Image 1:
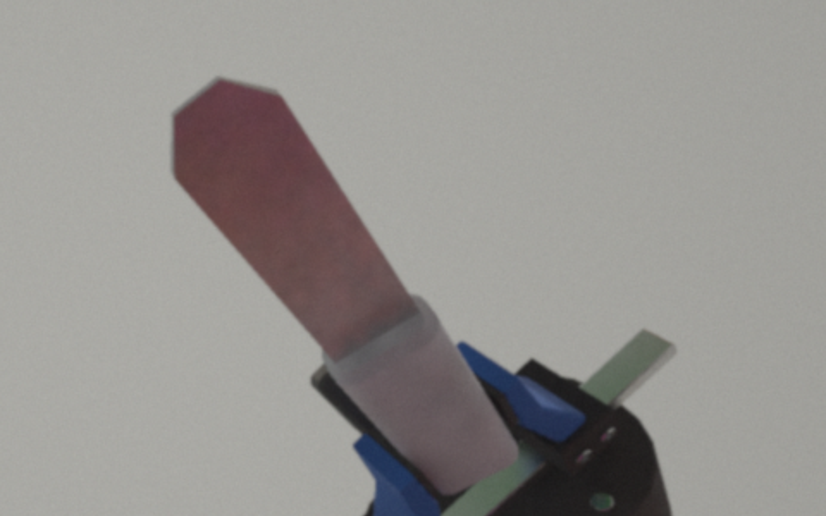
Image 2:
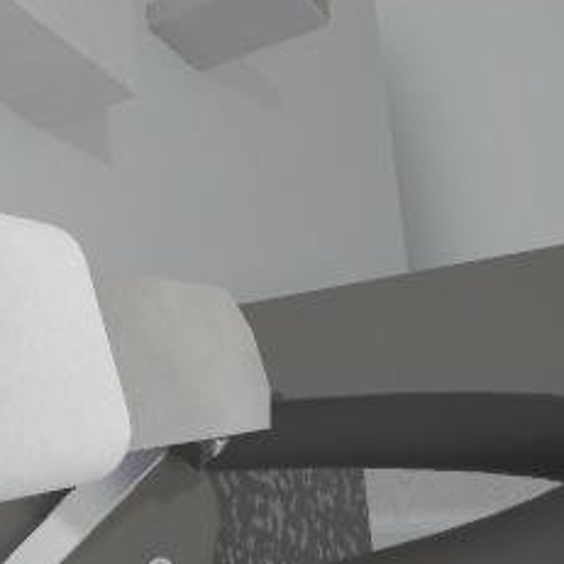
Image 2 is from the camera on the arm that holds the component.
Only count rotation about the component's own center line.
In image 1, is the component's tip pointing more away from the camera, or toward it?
Toward
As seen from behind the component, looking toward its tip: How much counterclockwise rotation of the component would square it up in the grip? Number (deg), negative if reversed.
-16
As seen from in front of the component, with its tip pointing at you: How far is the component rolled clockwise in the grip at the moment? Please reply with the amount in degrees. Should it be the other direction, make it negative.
16
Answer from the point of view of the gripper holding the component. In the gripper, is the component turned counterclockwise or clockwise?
Counterclockwise
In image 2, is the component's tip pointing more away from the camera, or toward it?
Away
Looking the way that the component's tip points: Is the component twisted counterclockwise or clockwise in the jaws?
Counterclockwise
